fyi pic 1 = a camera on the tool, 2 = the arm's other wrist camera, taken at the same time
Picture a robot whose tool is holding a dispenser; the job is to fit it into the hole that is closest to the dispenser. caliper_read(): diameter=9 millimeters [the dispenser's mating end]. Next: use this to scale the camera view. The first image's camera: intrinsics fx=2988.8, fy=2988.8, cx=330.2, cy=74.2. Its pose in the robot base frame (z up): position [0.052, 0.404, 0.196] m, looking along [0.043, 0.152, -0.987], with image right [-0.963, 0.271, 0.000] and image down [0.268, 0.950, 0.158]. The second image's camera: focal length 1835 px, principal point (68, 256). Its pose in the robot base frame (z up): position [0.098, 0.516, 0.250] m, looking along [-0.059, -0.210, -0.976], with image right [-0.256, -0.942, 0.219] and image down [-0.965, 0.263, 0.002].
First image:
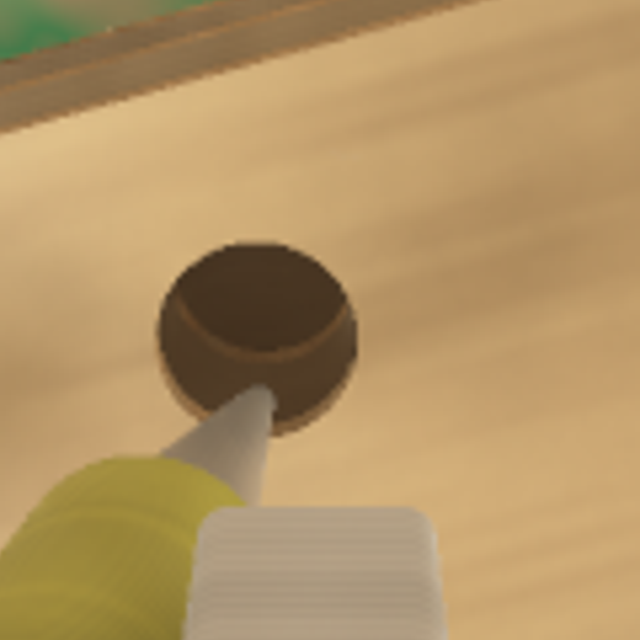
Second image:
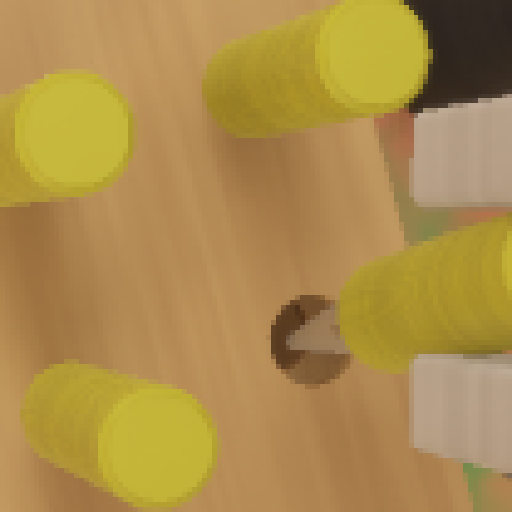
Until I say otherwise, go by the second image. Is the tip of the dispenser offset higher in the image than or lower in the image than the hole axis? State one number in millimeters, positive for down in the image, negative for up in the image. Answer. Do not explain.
0.5
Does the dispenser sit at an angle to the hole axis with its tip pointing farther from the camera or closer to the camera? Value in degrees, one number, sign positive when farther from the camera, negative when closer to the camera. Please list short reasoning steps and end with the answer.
Tip at (293, 341)
50 mm back along its center line: (464, 295)
If it were straight, that would be at (467, 366)
The difference has a component of 9.9 px closer to the camera
At about 9.56 px/mm, that's 9.9 / 9.56 = 1.0 mm
Its back end leans asin(1.0 / 50) = 1° that way, so its tip points farther from the camera
Answer: 1
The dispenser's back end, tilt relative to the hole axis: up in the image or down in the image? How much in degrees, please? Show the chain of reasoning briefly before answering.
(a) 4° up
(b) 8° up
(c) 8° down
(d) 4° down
Tip at (293, 341)
50 mm back along its center line: (464, 295)
If it were straight, that would be at (467, 366)
The difference has a component of 70.0 px up in the image
At about 10.3 px/mm, that's 70.0 / 10.3 = 6.8 mm
Its back end leans asin(6.8 / 50) = 8° that way, so its tip points down in the image
Answer: b
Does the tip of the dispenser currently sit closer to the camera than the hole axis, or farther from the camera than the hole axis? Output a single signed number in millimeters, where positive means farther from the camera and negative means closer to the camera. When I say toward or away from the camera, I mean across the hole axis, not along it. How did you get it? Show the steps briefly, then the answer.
The second image: tip at (293, 341), hole at (312, 340)
The first image: tip at (258, 401), hole at (256, 340)
Let g be the gap along the axis, d the offset away from the second image's camera, and s the offset downward in the second image
s ≈ 0.5 mm
In the second image it looks -2.3 mm out along the axis: 0.35 g + 0.94 d = -2.3
In the first image it looks 3.3 mm out along the axis: 0.25 g - 0.97 d + 0.03 s = 3.3
Solving: g = 1.5 mm, d = -3.0 mm
Answer: -3.0
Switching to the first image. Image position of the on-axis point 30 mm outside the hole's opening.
(240, 501)
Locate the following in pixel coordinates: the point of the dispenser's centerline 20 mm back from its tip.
(192, 509)
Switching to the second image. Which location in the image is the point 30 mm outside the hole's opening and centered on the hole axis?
(408, 353)
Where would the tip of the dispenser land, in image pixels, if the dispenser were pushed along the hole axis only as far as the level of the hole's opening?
(289, 341)
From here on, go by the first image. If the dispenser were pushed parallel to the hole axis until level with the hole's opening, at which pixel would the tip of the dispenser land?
(259, 394)
